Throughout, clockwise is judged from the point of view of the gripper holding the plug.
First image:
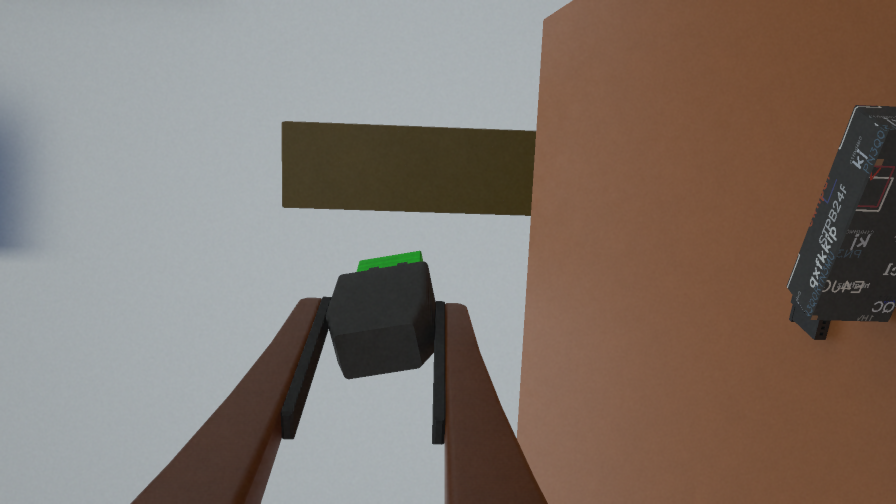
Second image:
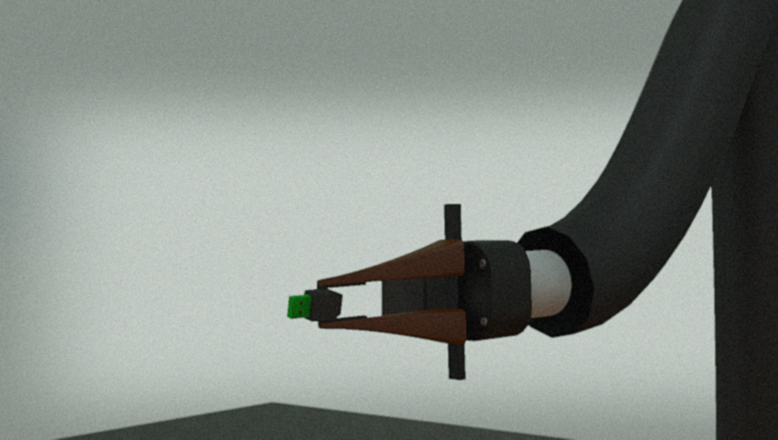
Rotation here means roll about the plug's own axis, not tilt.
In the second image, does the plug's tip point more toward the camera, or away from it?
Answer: toward
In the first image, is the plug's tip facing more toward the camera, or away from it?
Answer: away
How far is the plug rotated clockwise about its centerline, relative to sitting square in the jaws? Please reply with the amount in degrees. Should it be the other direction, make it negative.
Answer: -13
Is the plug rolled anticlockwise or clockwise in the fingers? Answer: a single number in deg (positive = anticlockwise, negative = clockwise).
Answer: 13
